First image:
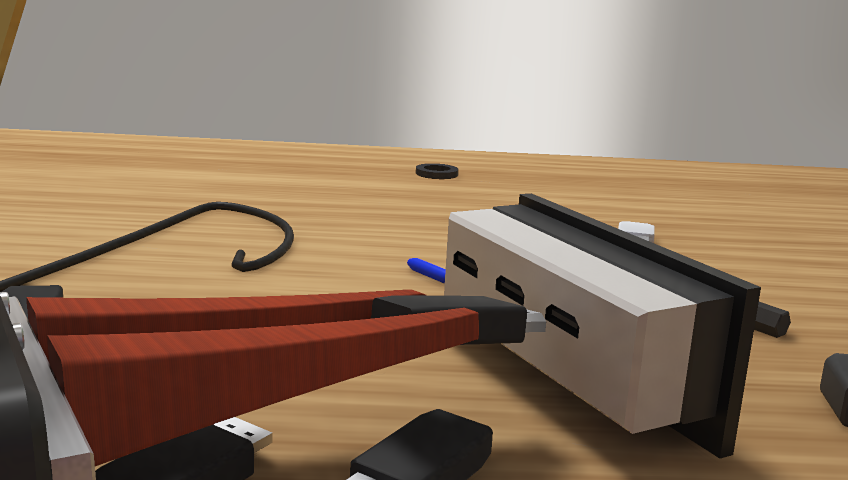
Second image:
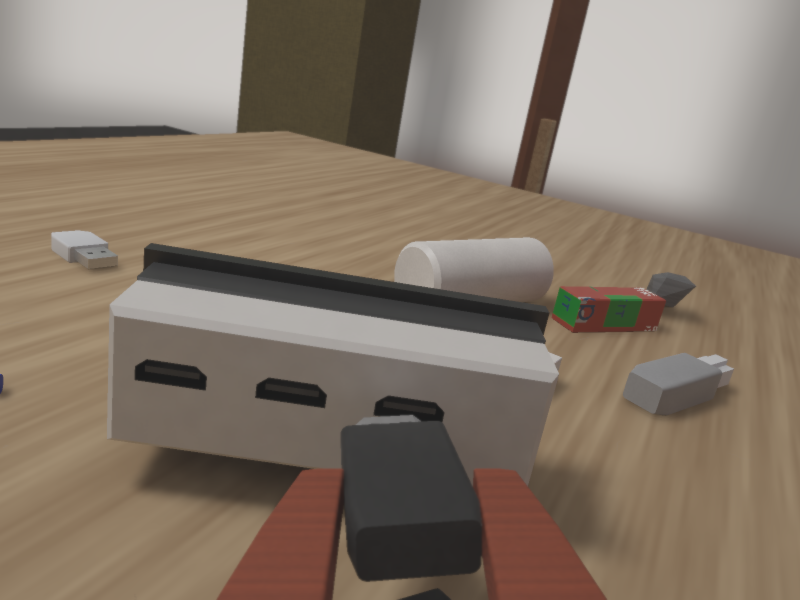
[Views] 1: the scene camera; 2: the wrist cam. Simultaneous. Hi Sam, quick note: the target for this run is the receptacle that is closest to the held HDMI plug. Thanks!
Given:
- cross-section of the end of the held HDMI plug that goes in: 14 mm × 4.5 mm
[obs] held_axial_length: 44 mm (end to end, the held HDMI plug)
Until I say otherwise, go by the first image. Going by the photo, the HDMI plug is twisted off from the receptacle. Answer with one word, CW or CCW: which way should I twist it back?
CW

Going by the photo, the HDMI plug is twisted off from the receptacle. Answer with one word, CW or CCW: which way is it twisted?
CCW

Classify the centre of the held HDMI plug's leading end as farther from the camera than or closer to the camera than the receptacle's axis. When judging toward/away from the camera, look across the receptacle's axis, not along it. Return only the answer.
farther

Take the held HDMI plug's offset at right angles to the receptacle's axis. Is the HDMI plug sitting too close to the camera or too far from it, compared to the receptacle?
Too far

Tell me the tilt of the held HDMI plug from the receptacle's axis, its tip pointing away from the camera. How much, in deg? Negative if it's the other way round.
9

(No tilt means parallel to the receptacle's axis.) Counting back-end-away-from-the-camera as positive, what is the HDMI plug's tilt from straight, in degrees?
-9 degrees

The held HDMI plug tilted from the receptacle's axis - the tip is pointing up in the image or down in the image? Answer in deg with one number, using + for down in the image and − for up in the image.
6

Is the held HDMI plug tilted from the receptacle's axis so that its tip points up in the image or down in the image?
down

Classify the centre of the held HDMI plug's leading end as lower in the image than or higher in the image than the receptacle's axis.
higher

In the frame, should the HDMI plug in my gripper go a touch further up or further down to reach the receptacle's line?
down
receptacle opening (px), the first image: [561, 319]
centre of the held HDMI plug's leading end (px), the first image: [528, 318]
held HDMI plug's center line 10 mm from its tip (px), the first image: [499, 318]
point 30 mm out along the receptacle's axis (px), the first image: [464, 335]
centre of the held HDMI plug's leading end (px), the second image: [388, 426]
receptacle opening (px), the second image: [409, 409]
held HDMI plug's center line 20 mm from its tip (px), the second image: [399, 472]
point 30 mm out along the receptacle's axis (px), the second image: [412, 498]
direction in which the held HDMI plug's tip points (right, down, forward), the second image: [-0.12, -0.21, 0.97]
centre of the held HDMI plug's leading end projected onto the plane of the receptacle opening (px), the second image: [388, 407]
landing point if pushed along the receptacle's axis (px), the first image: [552, 314]

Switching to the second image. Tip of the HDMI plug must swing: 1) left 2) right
2

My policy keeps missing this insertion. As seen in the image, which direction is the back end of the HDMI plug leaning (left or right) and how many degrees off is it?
Right, 7 degrees
